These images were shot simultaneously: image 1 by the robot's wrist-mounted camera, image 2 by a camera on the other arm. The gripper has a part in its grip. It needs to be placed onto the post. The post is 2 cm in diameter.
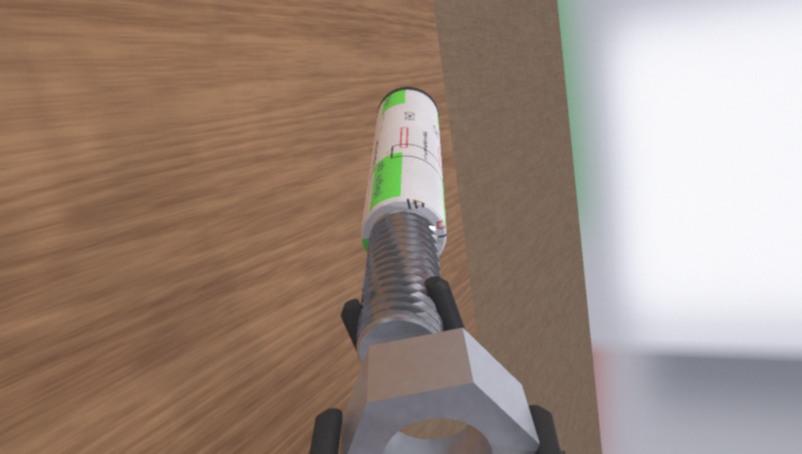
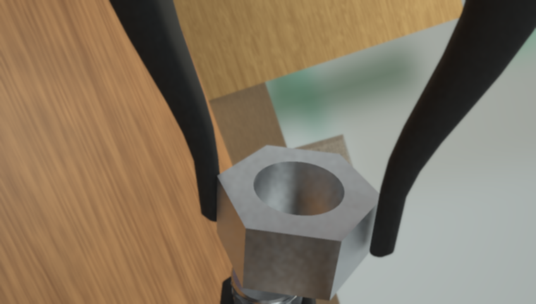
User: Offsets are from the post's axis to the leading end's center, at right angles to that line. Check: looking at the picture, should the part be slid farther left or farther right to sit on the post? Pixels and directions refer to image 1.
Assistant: Farther left
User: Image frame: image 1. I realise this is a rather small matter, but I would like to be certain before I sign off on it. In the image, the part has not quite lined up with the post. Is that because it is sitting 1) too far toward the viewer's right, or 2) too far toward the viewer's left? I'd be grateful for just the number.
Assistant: 1
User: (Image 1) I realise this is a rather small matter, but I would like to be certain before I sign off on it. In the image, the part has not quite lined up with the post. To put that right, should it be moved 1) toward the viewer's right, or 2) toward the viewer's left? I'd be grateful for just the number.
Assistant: 2
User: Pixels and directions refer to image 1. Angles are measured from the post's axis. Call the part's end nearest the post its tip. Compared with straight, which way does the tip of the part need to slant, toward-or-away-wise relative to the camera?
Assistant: Toward the camera
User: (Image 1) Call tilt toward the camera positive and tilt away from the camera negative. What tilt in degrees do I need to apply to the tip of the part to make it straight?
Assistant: +6°
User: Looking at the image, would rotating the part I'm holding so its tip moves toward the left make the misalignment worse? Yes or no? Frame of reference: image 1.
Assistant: Yes
